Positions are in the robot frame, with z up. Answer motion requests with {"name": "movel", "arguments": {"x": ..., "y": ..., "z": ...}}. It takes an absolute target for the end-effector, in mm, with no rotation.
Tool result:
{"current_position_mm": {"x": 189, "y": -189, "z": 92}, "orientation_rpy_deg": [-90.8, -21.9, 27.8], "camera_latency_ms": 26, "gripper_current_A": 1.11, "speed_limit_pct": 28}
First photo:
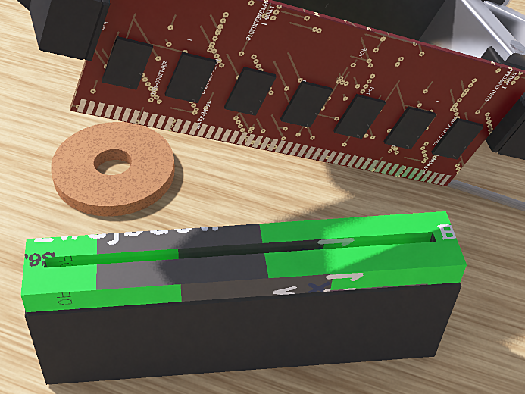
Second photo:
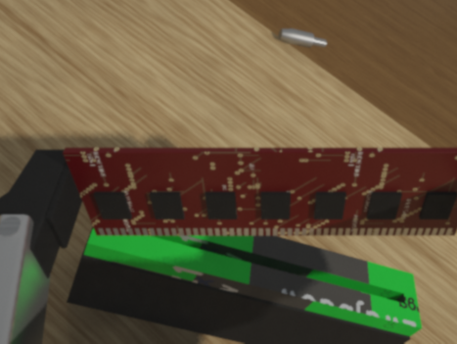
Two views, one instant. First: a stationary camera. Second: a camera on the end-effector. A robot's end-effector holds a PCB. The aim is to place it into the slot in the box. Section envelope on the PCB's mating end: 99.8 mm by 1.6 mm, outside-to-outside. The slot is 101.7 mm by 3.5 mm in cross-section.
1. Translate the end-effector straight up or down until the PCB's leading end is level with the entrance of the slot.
{"name": "movel", "arguments": {"x": 189, "y": -189, "z": 64}}
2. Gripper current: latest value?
1.11 A
